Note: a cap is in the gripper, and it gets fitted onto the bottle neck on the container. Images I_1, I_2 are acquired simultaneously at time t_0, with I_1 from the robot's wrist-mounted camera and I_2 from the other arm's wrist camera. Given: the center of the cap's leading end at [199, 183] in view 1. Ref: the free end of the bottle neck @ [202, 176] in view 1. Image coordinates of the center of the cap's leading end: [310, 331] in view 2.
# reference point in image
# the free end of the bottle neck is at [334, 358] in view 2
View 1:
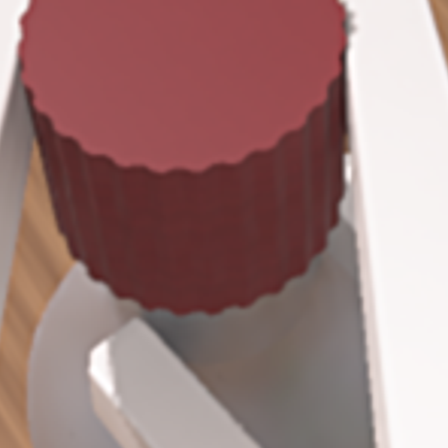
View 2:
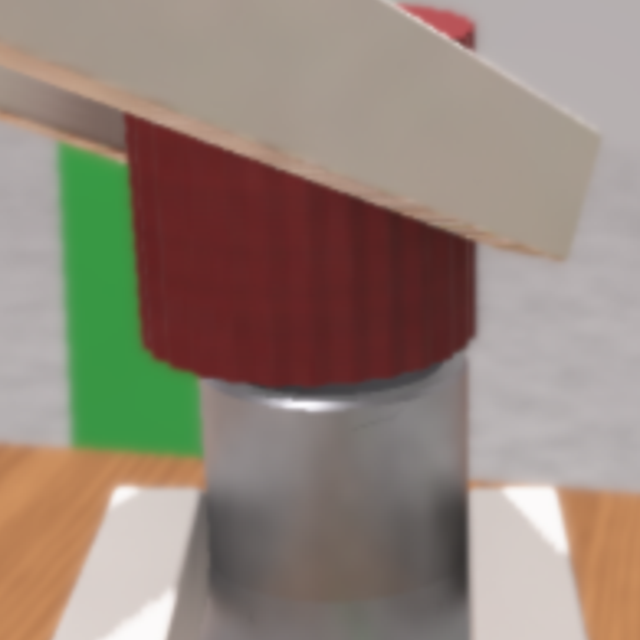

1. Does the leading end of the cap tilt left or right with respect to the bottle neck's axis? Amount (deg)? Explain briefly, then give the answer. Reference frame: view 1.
Leading end at [199, 183]
20 mm back along its center line: [185, 54]
If it were straight, that would be at [185, 52]
The difference has a component of 0.4 px left
At about 12.5 px/mm, that's 0.4 / 12.5 = 0.0 mm
Its rear end leans asin(0.0 / 20) = 0° that way
Answer: 0°
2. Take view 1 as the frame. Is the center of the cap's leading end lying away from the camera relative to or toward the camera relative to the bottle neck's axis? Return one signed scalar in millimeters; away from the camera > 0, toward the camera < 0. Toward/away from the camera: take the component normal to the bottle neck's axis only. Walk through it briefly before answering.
View 1: leading end at [199, 183], bottle neck at [202, 176]
View 2: leading end at [310, 331], bottle neck at [334, 358]
Let g be the gap along the axis, d the offset away from view 1's camera, and s the offset to the right in view 1
s ≈ -0.3 mm
In view 1 it looks -0.6 mm out along the axis: 0.53 g + 0.85 d = -0.6
In view 2 it looks 2.2 mm out along the axis: 0.95 g + 0.25 d - 0.19 s = 2.2
Solving: g = 2.9 mm, d = -2.5 mm
Answer: -2.5
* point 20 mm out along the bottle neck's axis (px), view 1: [188, 47]
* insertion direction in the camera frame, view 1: [0.00, 0.62, 0.78]
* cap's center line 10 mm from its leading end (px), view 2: [305, 205]
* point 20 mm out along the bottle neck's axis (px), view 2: [327, 106]
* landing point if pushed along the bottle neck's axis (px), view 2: [311, 366]
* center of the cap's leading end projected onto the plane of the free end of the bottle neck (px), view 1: [201, 200]
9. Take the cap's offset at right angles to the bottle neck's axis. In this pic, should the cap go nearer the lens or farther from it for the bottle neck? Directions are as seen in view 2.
Farther
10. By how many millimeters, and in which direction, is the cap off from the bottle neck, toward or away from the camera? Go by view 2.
1.8 mm toward the camera
